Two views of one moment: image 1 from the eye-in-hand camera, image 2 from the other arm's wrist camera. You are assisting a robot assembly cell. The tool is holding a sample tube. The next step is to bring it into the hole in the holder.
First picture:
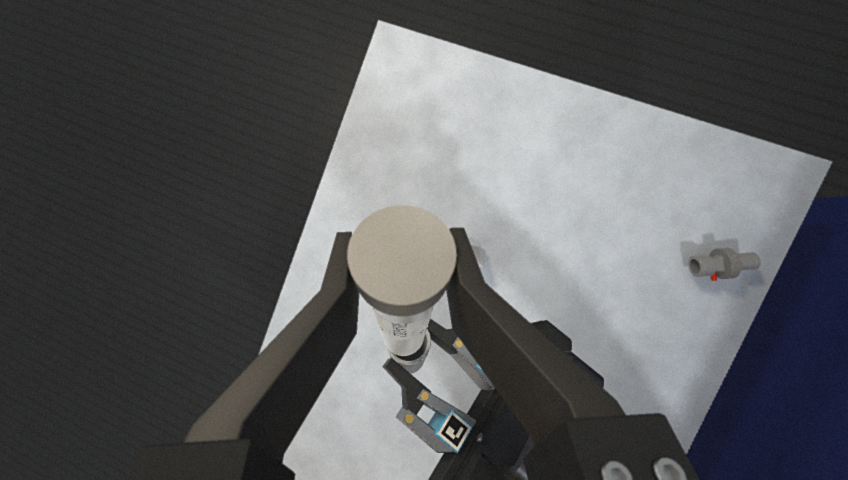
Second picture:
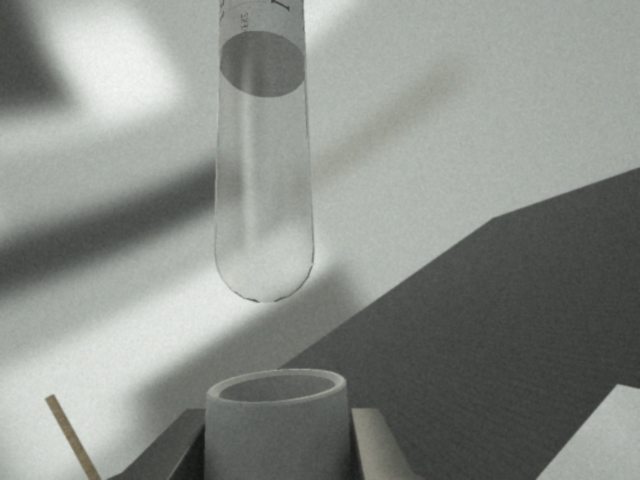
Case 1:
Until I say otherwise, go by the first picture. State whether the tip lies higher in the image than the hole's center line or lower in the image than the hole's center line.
lower
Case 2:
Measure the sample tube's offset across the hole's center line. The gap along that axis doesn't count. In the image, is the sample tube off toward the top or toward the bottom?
Bottom
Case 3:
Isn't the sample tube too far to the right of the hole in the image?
No
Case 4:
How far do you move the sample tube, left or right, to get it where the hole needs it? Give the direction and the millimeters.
3.0 mm right
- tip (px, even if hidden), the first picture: [403, 337]
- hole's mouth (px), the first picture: [408, 341]
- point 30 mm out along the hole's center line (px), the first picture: [409, 331]
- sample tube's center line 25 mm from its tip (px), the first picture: [403, 329]
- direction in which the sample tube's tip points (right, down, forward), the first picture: [-0.02, 0.44, 0.90]
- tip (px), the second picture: [266, 302]
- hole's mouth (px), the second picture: [278, 382]
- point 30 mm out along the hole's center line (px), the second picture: [275, 239]
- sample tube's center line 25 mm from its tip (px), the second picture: [265, 195]
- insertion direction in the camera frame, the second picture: [0.05, 0.98, -0.20]
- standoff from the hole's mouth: 16.3 mm
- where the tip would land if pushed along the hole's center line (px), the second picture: [267, 381]
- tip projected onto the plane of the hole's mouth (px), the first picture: [403, 342]
